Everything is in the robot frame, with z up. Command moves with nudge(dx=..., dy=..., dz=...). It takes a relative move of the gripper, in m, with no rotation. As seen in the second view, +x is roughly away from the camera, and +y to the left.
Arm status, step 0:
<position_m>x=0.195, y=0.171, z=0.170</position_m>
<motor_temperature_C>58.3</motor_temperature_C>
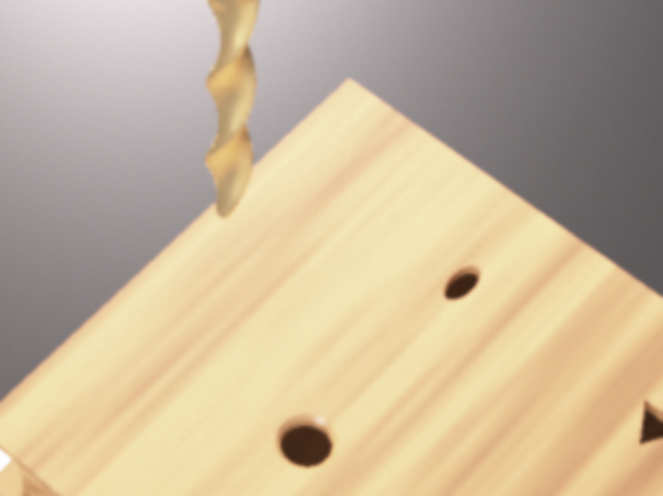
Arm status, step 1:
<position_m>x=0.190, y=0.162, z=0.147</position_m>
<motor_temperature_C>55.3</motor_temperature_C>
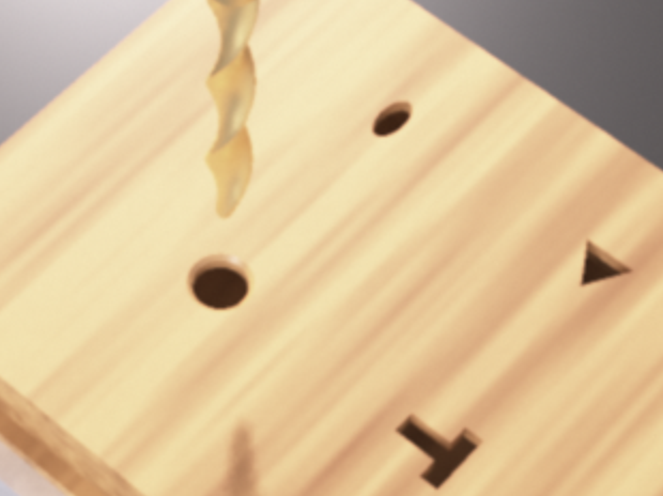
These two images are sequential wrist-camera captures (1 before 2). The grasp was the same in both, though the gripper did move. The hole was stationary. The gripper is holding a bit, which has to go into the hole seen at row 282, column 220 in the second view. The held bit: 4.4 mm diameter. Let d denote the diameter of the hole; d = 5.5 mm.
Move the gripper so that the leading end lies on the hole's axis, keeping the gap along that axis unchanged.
nudge(dx=-0.002, dy=0.001, dz=0.000)
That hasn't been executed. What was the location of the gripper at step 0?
x=0.195, y=0.171, z=0.170
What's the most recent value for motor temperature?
55.3 C
